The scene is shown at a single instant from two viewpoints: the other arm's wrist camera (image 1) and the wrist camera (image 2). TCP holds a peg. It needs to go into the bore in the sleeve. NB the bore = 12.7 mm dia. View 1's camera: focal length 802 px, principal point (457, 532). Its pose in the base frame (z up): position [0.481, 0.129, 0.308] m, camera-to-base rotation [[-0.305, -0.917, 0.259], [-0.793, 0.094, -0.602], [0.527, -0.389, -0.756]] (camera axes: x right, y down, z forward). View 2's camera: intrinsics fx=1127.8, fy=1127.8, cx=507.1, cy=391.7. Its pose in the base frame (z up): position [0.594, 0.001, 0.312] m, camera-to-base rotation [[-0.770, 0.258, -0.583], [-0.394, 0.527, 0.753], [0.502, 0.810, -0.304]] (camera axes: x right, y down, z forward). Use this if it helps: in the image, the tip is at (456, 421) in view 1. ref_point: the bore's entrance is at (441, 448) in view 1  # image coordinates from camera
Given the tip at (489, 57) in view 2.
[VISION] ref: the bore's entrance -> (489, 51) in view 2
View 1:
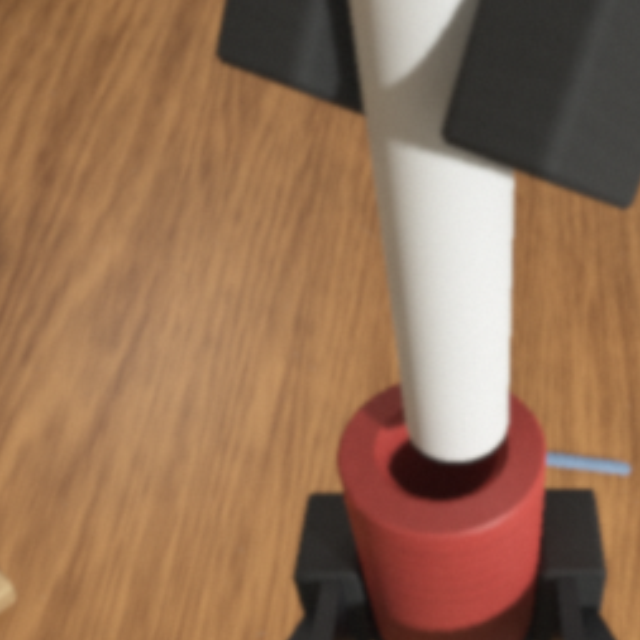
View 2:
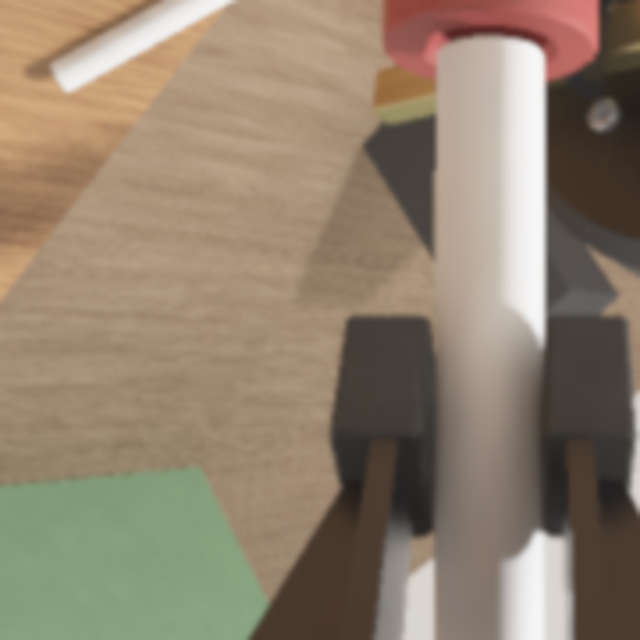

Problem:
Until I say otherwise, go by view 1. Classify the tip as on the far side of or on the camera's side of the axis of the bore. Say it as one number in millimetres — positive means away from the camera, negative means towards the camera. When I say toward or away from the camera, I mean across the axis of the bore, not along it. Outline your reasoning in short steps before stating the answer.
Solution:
View 1: tip at (456, 421), bore at (441, 448)
View 2: tip at (489, 57), bore at (489, 51)
Let g be the gap along the axis, d the offset away from view 1's camera, and s the offset to the right in view 1
s ≈ 1.9 mm
In view 1 it looks 2.9 mm out along the axis: 0.63 g + 0.77 d - 0.01 s = 2.9
In view 2 it looks 0.6 mm out along the axis: 0.94 g - 0.27 d - 0.22 s = 0.6
Solving: g = 1.8 mm, d = 2.4 mm
So: 2.4
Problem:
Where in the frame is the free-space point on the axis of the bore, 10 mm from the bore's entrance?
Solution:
(436, 385)
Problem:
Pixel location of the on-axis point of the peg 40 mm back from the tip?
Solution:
(436, 40)
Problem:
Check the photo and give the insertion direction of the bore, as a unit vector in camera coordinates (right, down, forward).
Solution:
[0.03, 0.55, 0.84]
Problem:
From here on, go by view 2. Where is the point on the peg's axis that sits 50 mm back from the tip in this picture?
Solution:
(488, 526)
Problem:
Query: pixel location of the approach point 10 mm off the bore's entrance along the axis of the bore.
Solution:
(489, 141)
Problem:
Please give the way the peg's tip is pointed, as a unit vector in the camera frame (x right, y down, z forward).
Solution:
[0.00, -1.00, 0.06]
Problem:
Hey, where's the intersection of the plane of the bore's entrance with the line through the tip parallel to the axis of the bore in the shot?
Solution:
(489, 41)
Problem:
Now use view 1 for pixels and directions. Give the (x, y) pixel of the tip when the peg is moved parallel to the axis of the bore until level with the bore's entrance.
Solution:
(457, 431)
